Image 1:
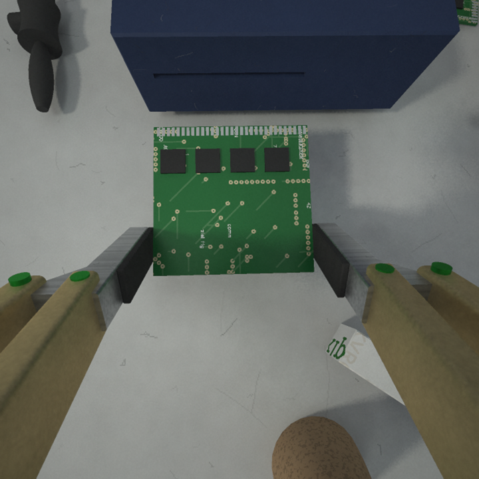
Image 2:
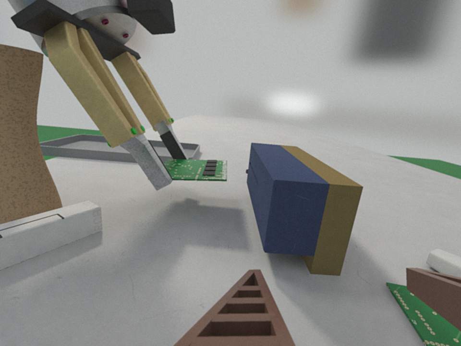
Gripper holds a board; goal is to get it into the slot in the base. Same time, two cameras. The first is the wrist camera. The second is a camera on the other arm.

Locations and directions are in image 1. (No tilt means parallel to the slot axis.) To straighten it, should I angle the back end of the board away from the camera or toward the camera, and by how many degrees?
Toward the camera, 4 degrees
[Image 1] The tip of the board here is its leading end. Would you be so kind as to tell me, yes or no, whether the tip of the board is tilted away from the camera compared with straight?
No
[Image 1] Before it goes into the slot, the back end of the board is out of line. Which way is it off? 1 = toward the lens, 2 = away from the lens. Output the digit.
2
